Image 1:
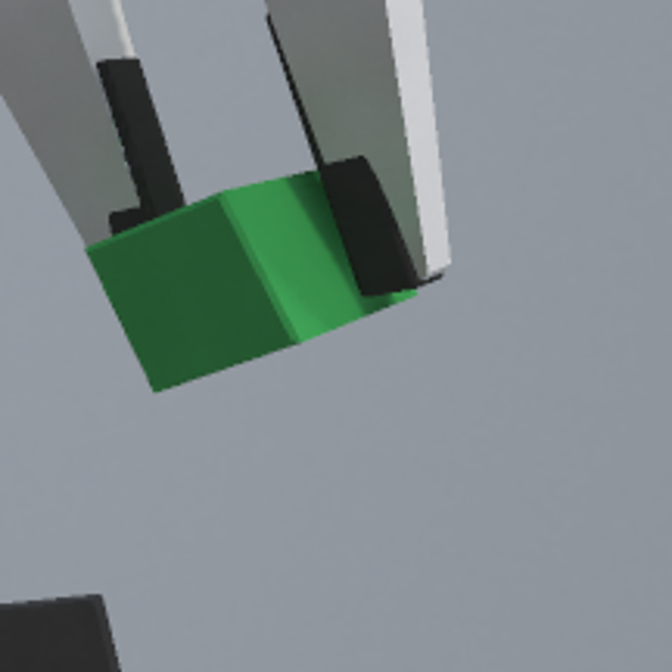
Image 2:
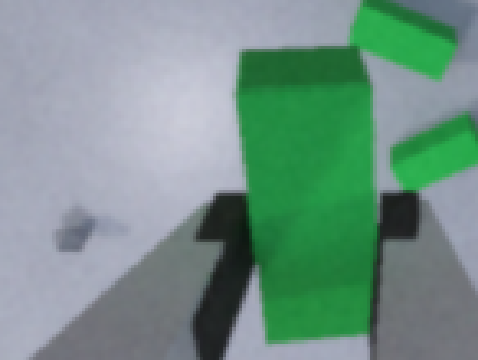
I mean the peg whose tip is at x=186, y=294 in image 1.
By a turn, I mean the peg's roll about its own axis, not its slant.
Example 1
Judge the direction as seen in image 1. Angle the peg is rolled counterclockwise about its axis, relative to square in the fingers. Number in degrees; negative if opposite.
9
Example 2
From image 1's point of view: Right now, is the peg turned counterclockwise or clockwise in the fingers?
counterclockwise
